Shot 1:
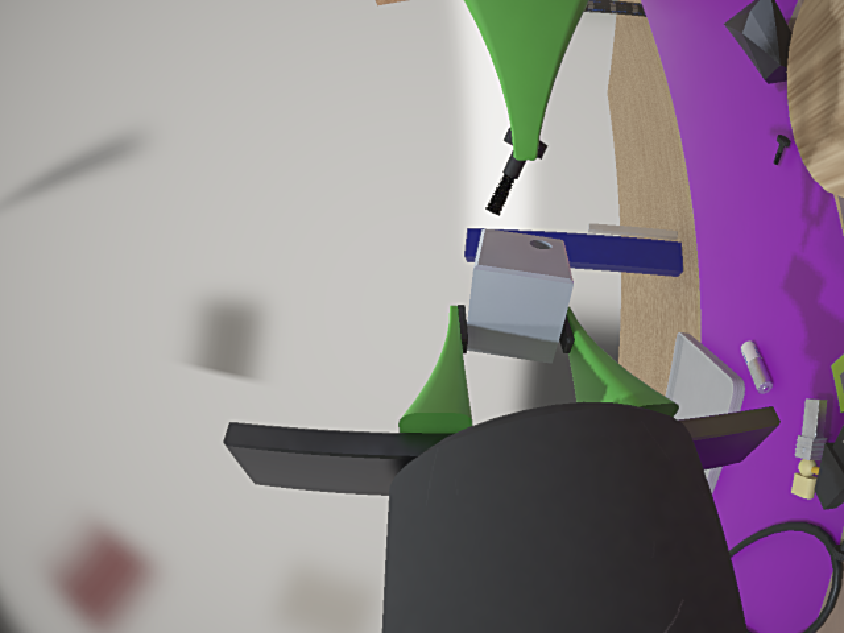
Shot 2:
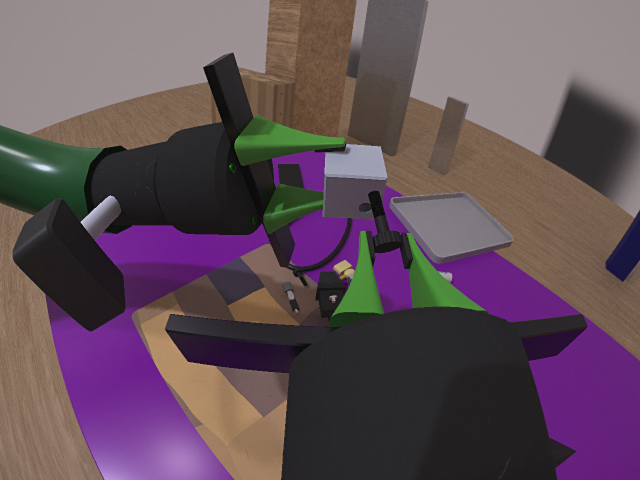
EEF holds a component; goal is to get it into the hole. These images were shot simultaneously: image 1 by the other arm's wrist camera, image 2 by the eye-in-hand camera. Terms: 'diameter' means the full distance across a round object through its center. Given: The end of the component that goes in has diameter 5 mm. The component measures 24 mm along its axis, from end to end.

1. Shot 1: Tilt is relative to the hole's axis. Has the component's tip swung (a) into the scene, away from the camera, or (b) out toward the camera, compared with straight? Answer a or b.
b

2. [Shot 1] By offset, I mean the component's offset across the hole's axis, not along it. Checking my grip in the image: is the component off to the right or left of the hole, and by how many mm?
Left, 15.1 mm

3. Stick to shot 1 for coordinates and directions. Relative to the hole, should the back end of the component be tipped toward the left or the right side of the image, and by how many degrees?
Toward the left side, 18 degrees
